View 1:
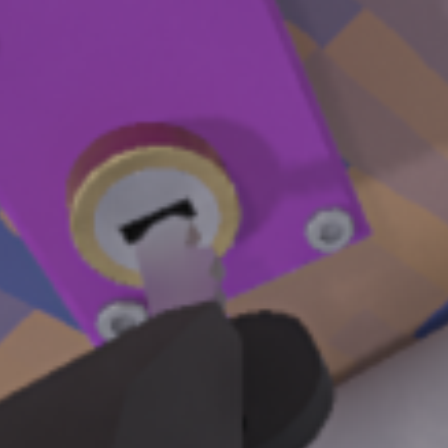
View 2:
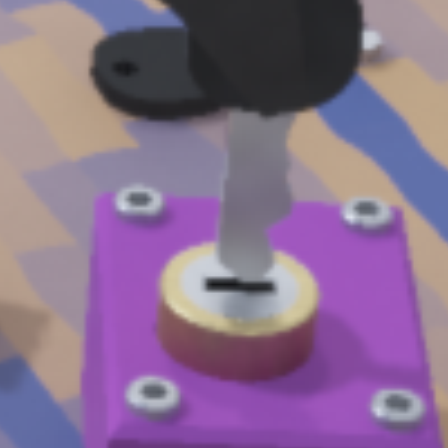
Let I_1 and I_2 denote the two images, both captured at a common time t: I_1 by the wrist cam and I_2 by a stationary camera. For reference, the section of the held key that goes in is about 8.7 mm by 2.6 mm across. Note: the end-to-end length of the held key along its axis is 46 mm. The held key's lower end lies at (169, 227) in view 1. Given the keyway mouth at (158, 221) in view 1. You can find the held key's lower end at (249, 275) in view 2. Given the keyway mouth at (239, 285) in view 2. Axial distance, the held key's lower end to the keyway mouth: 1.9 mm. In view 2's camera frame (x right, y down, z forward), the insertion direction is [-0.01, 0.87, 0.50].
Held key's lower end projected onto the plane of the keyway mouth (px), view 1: (167, 220)
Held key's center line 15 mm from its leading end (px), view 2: (259, 176)
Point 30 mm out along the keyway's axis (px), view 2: (260, 85)
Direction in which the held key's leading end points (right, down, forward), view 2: [-0.01, 0.87, 0.50]
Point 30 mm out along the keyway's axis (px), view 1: (198, 358)
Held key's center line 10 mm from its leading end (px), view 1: (182, 269)
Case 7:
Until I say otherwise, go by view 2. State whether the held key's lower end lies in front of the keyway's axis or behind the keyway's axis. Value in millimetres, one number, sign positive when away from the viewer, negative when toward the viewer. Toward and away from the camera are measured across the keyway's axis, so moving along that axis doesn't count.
-0.3
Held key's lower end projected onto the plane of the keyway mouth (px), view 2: (247, 287)
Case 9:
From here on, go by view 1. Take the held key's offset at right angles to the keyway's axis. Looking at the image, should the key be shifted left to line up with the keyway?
Yes
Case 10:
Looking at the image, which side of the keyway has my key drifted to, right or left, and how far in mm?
Right, 1.1 mm
